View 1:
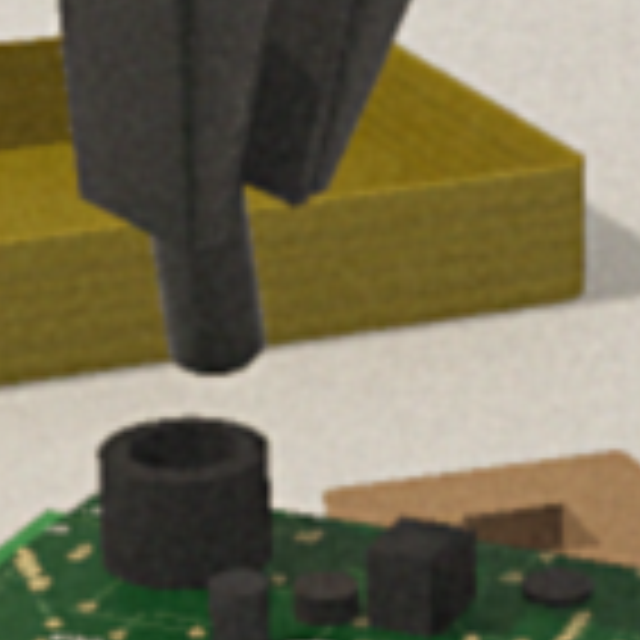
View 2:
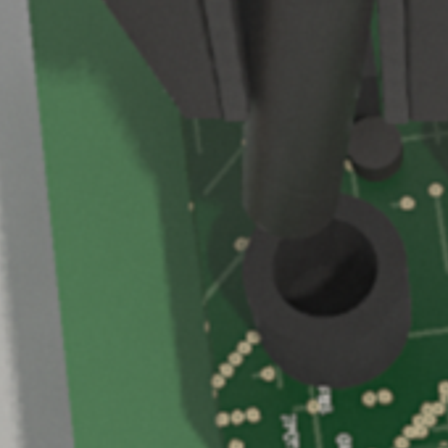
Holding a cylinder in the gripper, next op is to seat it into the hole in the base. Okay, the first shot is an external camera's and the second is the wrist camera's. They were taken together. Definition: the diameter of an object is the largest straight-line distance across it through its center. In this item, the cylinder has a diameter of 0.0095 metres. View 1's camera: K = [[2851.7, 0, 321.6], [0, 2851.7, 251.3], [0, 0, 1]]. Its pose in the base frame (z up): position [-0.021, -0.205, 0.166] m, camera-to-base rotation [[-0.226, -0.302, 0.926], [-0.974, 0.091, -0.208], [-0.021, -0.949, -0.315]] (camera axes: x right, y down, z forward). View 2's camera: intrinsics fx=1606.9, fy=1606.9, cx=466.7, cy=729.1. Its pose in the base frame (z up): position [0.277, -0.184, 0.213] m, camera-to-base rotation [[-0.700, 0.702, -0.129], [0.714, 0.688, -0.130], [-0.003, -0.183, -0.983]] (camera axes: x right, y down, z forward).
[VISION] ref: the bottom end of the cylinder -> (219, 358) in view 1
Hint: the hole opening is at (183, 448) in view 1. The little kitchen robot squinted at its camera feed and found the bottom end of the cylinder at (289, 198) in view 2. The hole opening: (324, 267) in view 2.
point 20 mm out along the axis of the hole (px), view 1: (175, 253)
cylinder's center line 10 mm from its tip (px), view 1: (205, 266)
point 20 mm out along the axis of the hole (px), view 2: (304, 164)
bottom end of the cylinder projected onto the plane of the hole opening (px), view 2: (299, 242)
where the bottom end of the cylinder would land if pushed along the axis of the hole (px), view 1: (222, 444)
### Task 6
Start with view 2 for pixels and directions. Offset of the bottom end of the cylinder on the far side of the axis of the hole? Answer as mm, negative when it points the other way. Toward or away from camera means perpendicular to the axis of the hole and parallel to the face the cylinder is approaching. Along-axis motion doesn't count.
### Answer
3
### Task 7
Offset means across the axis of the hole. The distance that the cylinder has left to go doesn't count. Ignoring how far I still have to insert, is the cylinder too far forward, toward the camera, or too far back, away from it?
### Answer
It's too far back.
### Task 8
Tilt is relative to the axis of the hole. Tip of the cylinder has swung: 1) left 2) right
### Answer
1
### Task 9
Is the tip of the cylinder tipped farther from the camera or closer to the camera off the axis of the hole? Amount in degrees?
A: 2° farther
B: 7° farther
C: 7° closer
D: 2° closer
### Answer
A
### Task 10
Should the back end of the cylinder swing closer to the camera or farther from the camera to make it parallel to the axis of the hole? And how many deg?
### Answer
farther, 2°
